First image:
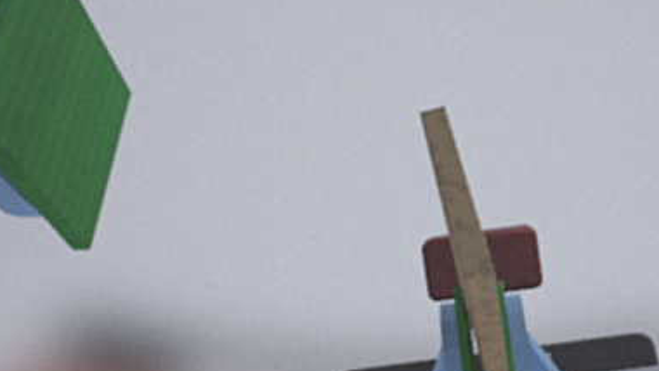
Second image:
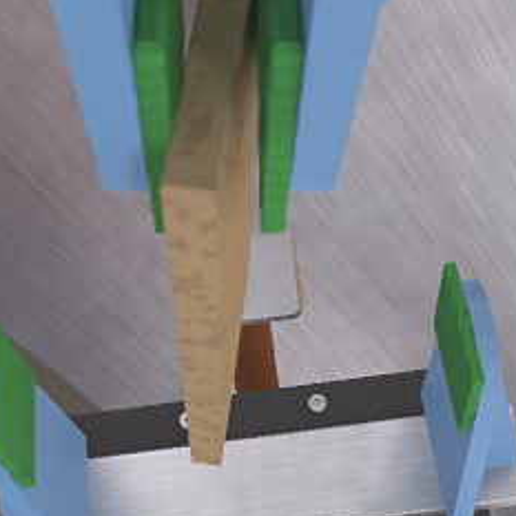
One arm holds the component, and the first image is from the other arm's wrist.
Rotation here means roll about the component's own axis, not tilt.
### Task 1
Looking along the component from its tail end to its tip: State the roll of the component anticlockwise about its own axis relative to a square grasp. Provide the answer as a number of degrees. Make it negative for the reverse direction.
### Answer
-8

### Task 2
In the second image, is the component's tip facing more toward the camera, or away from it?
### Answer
Away

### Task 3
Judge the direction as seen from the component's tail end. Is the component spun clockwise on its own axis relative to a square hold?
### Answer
Yes

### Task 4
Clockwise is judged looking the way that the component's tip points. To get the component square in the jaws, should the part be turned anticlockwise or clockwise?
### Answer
Anticlockwise
